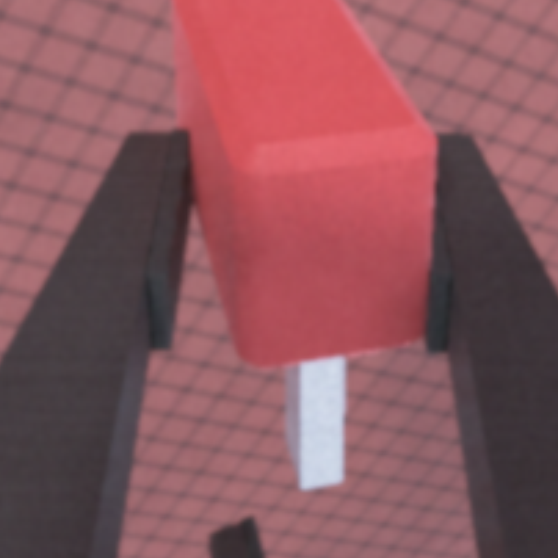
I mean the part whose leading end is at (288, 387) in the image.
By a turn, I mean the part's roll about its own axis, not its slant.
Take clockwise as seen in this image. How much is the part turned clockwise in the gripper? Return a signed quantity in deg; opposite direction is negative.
-14
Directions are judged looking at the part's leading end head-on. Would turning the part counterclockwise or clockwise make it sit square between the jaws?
counterclockwise
